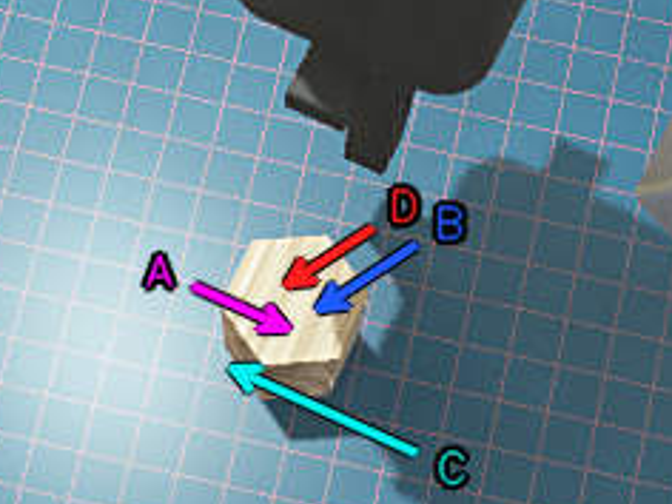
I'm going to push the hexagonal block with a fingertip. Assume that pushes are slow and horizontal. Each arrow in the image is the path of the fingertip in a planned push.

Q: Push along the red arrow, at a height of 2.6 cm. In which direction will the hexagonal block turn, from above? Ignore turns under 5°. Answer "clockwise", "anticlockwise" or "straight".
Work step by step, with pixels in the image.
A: The push goes from [370, 229] to [288, 283].
In the image, it goes mostly left.
The center of mass is at [292, 321]. Projected to the push's height, it's at [293, 315].
The push's line passes above the center of mass.
Pushing left, above the center of mass, turns it counterclockwise.
Answer: anticlockwise
